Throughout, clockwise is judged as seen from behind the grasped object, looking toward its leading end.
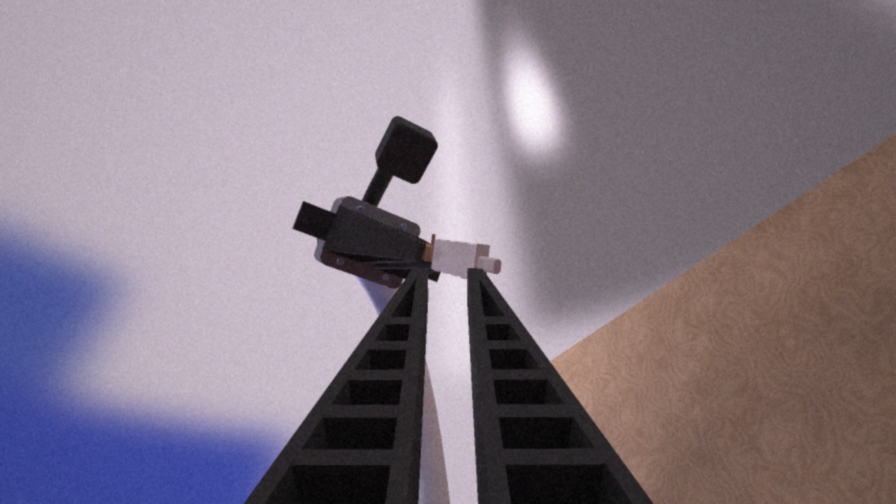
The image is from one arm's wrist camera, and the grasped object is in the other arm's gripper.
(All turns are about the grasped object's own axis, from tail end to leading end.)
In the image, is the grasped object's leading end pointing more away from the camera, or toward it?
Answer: toward

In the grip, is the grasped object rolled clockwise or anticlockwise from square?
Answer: clockwise
